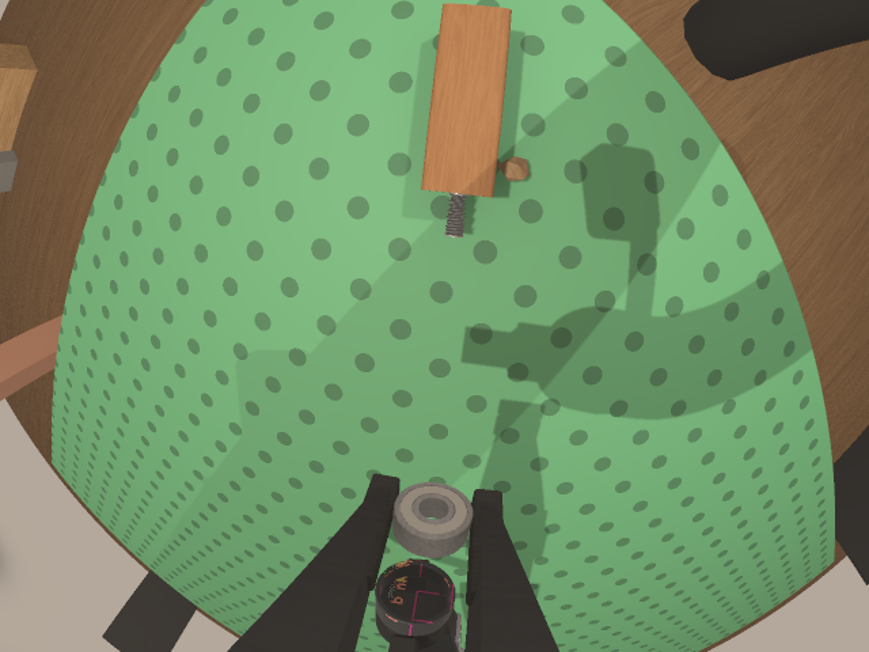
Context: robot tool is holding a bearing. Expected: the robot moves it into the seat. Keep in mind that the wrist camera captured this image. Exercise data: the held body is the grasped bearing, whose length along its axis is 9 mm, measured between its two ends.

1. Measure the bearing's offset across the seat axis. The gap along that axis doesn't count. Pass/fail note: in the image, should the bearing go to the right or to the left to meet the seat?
To the left
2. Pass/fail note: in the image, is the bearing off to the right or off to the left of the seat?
Off to the right
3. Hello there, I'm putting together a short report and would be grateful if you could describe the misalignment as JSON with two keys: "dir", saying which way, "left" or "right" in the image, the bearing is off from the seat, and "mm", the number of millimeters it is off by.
{"dir": "right", "mm": 1.7}
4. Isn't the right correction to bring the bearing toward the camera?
Yes
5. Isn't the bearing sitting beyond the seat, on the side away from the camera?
Yes
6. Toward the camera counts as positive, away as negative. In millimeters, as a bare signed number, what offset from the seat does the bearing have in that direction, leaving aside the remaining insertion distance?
-7.2
